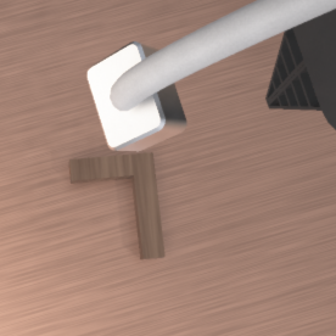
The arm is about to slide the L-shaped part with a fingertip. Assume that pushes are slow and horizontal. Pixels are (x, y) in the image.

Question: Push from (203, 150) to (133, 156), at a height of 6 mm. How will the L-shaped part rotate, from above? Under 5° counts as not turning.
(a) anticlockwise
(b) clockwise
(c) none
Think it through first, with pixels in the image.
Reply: In the image, it goes mostly left.
The center of mass is at (129, 192).
The push's line passes above the center of mass.
Pushing left, above the center of mass, turns it counterclockwise.
Answer: a
